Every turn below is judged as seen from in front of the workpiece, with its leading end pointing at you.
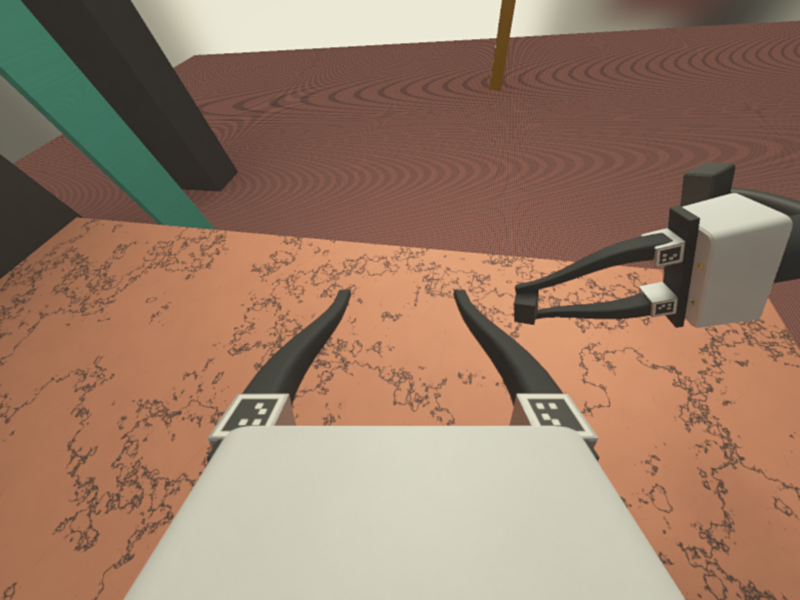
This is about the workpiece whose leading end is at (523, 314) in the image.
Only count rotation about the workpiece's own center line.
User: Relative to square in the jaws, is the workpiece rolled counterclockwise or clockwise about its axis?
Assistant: Clockwise
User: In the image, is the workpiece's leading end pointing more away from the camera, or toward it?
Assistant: Toward
